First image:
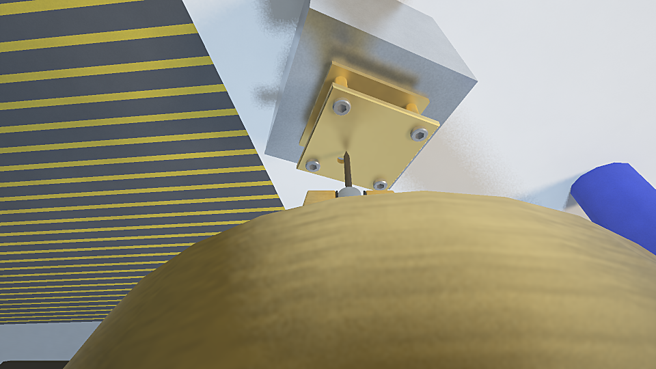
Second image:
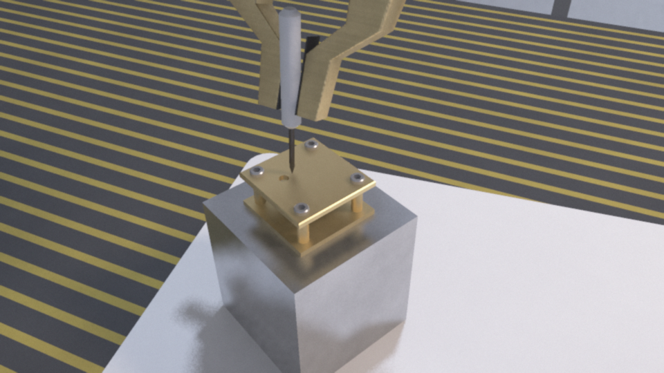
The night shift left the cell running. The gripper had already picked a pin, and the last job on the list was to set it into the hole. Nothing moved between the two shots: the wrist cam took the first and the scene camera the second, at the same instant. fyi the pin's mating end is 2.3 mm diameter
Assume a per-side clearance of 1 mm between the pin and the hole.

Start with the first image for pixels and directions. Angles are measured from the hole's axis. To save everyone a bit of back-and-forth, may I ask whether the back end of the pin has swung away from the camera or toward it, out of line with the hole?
Toward
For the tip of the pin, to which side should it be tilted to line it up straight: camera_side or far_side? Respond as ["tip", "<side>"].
["tip", "camera_side"]
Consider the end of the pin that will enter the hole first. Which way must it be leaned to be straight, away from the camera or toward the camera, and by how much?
Toward the camera, 4.9°
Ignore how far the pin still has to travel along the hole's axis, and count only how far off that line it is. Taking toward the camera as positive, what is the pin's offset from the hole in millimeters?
4 mm
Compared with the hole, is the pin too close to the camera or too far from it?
Too close
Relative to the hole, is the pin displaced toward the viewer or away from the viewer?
Toward the viewer
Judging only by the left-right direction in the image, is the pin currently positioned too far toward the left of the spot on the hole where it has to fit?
No
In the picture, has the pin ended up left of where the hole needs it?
No
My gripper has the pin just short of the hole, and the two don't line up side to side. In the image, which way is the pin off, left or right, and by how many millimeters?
Right, 2 mm
